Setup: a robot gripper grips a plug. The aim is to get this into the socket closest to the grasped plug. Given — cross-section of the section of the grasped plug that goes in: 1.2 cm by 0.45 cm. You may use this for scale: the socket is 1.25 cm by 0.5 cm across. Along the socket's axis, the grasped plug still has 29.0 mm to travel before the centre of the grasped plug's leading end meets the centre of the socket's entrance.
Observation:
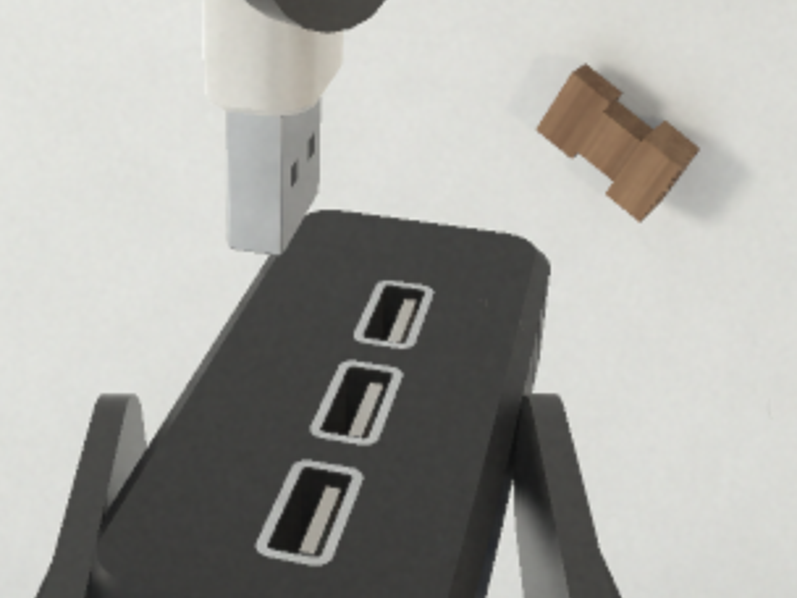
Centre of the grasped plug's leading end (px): (275, 220)
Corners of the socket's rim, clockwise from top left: (303, 466), (353, 475), (320, 559), (265, 548)
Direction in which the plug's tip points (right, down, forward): [-0.03, 0.90, 0.44]
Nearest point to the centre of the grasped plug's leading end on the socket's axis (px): (316, 232)
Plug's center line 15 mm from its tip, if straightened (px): (276, 46)
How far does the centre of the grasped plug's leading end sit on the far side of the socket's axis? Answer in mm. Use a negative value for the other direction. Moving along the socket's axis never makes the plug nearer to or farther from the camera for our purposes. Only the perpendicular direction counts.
2.1
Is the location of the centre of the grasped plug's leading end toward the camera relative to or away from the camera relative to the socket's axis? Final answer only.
Away
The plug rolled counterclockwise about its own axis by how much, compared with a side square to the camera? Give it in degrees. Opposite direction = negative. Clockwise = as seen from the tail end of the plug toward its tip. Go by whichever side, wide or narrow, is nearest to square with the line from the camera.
-16
